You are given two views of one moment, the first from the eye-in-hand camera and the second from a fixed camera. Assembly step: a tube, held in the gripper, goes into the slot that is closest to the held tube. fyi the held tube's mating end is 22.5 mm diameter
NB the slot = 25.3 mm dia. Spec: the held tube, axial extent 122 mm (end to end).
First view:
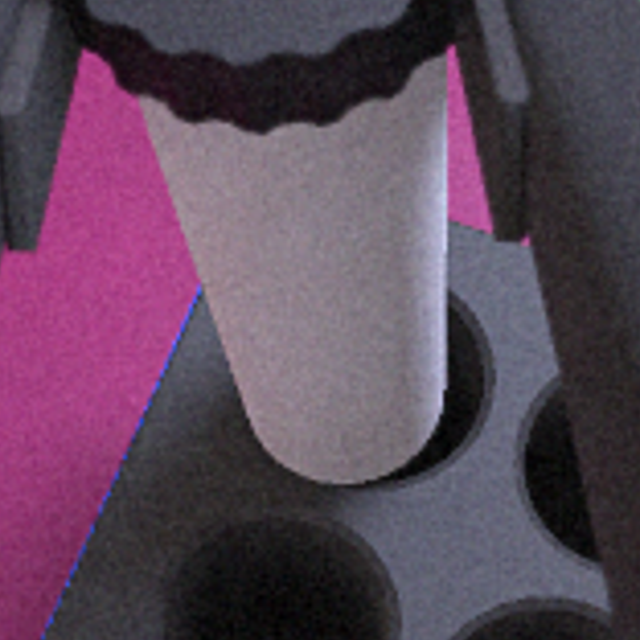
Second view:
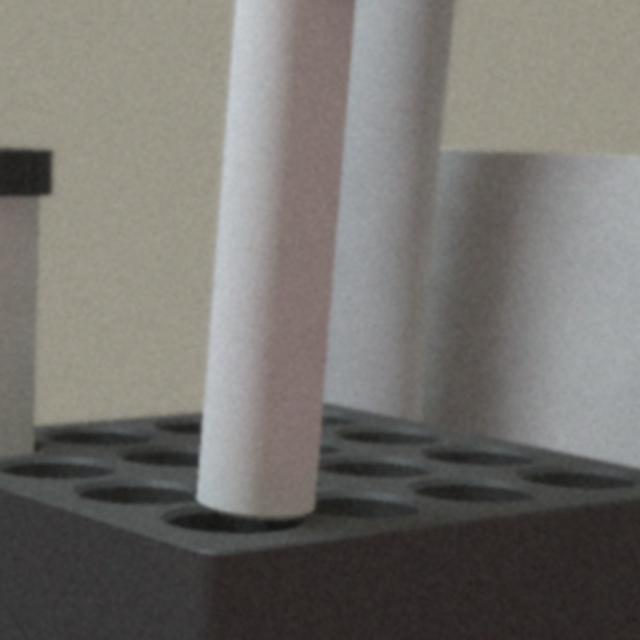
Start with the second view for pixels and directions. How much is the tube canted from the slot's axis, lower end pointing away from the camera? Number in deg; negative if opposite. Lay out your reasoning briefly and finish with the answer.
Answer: If it were straight, the tube would be seen about 79° from end-on
It's seen about 78° from end-on
Its tail end leans 79 - 78 = 1° closer to the camera, so its lower end points farther from the camera
Answer: 1

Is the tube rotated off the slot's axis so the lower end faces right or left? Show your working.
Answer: Lower end at (255, 507)
50 mm back along its center line: (276, 248)
If it were straight, that would be at (262, 247)
The difference has a component of 13.6 px right
At about 5.26 px/mm, that's 13.6 / 5.26 = 2.6 mm
Its tail end leans asin(2.6 / 50) = 3° that way, so its lower end points left
Answer: left

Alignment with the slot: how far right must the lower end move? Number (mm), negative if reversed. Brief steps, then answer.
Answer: Lower end at (255, 507), slot at (232, 519)
Gap along the axis ≈ 2.3 mm
Pushed straight in, it lands at (254, 519)
Its miss has a component of 22.8 px right
Scale that way ≈ 5.22 px/mm
Offset = 22.8 / 5.22 = 4.4 mm
Answer: -4.4

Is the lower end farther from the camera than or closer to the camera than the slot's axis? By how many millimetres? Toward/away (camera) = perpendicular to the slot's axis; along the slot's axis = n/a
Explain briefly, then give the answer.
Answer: The second view: lower end at (255, 507), slot at (232, 519)
The first view: lower end at (344, 391), slot at (376, 376)
Let g be the gap along the axis, d the offset away from the second view's camera, and s the offset to the right in the second view
s ≈ 4.4 mm
In the second view it looks 2.3 mm out along the axis: 0.98 g + 0.2 d = 2.3
In the first view it looks -2.1 mm out along the axis: 0.27 g - 0.75 d - 0.6 s = -2.1
Solving: g = 2.3 mm, d = 0.1 mm
Answer: farther, 0.1 mm
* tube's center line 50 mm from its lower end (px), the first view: (321, 250)
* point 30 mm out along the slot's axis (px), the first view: (384, 297)
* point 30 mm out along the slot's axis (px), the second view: (236, 363)
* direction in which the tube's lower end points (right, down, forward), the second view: [-0.08, 0.99, 0.07]
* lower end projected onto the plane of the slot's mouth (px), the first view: (344, 396)

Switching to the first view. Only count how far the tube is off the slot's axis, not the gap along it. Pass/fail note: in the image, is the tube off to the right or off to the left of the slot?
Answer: Off to the left
